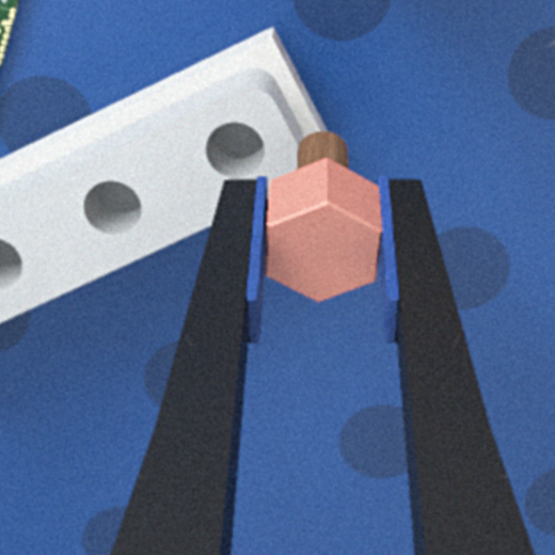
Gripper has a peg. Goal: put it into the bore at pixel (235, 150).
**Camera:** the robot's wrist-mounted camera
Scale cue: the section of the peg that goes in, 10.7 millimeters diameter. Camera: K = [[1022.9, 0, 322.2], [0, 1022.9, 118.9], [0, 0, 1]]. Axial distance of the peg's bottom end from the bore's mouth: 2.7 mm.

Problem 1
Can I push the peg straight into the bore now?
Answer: Not yet. Swing the peg's tail end 14° closer to the camera, pivoting on its tip. Shift the peg 18.5 mm left and 2.8 mm farther from the camera. Then slide it straight in.
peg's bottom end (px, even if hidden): (322, 148)
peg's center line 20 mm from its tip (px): (322, 205)
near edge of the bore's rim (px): (236, 122)
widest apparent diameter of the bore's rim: 59 px
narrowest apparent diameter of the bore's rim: 55 px
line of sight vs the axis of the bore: 20°
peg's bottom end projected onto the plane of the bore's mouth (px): (322, 144)
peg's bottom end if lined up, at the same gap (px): (234, 154)
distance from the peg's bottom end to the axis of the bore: 18.7 mm
